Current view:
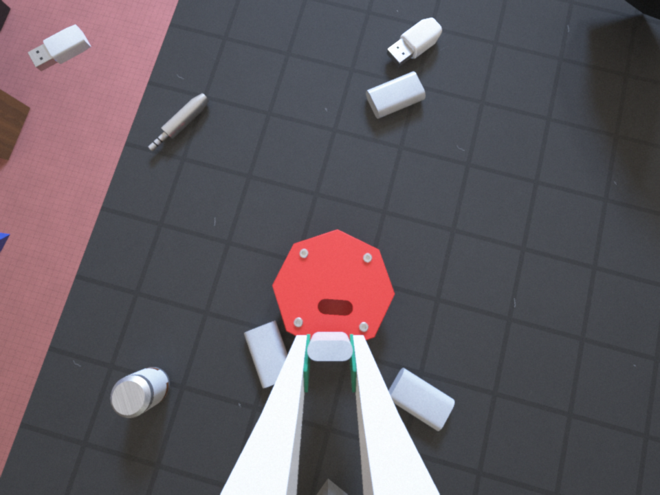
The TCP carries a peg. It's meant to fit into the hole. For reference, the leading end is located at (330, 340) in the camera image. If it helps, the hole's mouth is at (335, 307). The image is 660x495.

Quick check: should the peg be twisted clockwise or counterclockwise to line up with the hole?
clockwise
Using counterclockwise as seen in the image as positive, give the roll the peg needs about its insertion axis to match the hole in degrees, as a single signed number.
-4
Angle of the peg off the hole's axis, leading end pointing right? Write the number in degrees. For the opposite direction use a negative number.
0
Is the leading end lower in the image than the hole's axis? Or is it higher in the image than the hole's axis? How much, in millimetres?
lower, 16.1 mm
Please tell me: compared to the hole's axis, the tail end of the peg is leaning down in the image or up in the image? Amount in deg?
0°
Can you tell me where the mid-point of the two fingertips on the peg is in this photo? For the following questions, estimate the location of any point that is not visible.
(329, 344)
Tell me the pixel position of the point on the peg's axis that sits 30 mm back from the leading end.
(330, 349)
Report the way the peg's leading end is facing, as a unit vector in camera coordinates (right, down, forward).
[0.00, 0.14, 0.99]
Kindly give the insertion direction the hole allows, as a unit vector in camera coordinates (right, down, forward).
[0.00, 0.14, 0.99]
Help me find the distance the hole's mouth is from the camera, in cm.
18.3 cm
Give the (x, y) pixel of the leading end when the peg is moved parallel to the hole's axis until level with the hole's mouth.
(330, 338)
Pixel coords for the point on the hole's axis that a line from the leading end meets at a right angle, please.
(335, 307)
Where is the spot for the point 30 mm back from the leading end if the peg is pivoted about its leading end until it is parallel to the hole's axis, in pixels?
(330, 349)
